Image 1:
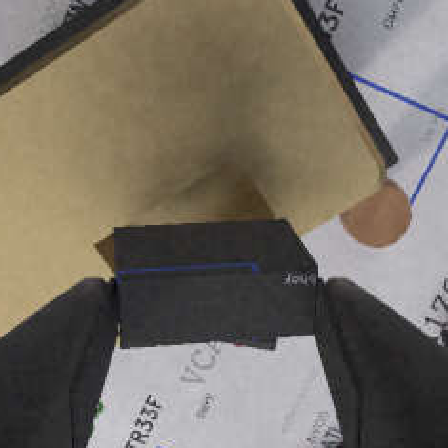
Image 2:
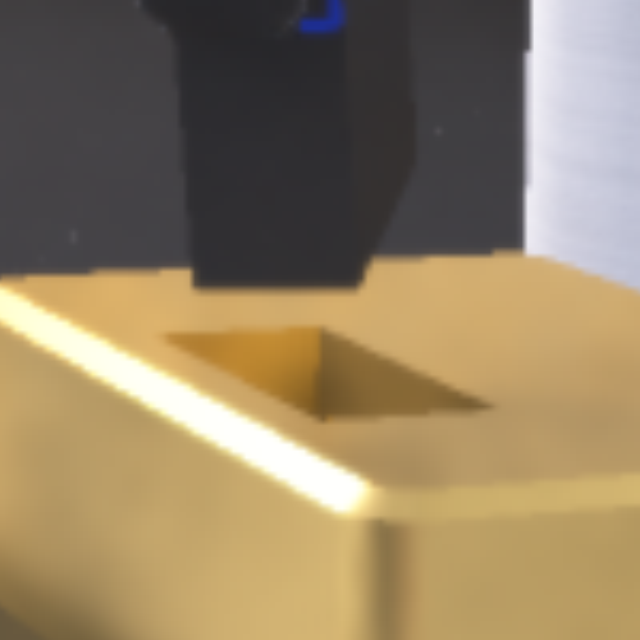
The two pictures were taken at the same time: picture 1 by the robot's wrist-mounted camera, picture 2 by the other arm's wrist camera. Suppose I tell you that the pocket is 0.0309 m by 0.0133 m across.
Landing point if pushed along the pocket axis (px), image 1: (202, 233)
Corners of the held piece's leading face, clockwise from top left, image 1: (113, 226), (285, 217), (283, 278), (116, 288)
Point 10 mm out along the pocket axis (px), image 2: (323, 231)
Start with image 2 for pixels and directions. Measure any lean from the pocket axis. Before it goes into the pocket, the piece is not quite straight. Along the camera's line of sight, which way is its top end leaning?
Toward the camera
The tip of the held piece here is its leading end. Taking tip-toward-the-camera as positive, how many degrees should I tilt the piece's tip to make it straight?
8 degrees
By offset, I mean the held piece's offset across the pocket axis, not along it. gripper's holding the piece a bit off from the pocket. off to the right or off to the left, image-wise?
to the left
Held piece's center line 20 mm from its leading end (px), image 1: (219, 306)
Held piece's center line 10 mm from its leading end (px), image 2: (301, 87)
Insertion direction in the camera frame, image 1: [0.00, -0.30, 0.96]
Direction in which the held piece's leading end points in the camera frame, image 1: [-0.15, -0.35, 0.92]
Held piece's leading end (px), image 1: (201, 253)
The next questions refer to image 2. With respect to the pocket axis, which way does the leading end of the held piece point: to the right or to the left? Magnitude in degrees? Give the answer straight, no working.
Right, 5°
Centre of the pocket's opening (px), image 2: (319, 370)
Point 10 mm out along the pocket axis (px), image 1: (181, 249)
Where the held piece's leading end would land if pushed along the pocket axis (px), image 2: (306, 379)
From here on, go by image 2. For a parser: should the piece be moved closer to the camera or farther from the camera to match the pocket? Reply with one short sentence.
It should be moved farther from the camera.
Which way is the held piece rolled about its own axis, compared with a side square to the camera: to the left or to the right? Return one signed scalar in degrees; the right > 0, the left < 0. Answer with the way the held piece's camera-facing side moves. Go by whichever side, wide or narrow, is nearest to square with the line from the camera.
-10
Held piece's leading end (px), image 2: (310, 226)
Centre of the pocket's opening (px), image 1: (184, 231)
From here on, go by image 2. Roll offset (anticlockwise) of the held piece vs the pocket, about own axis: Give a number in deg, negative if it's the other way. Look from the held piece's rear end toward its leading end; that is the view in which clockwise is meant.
-32
